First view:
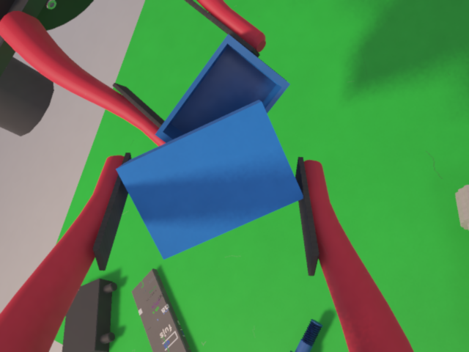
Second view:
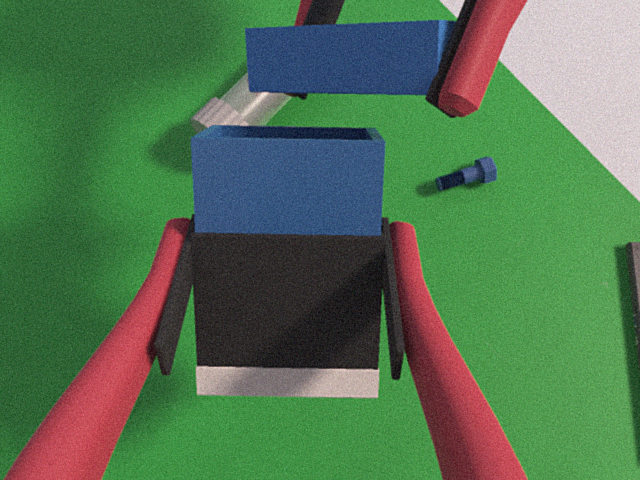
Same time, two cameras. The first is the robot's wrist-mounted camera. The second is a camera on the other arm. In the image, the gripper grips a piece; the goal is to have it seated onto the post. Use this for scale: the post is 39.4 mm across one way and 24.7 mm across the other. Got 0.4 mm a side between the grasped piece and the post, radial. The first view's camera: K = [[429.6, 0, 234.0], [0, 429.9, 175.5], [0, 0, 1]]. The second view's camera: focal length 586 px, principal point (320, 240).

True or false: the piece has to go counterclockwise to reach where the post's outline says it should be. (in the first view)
True.

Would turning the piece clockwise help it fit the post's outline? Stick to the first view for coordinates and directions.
No.

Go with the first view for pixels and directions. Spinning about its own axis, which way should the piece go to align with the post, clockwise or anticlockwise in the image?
It should go anticlockwise.

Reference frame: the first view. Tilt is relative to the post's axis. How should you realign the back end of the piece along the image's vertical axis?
Tilt it down

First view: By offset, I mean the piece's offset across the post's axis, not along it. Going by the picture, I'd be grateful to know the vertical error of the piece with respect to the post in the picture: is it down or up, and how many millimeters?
Down, 18.7 mm

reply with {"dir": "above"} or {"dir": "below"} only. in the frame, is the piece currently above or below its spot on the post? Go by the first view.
{"dir": "below"}

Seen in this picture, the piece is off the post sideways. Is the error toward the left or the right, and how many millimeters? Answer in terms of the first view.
Toward the left, 2.4 mm

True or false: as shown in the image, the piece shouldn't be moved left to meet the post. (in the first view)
True

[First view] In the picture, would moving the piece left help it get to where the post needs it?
No

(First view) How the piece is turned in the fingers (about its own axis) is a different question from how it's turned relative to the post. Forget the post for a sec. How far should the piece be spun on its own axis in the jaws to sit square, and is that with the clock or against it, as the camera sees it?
26 degrees with the clock

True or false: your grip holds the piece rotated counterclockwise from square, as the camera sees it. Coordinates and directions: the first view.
True
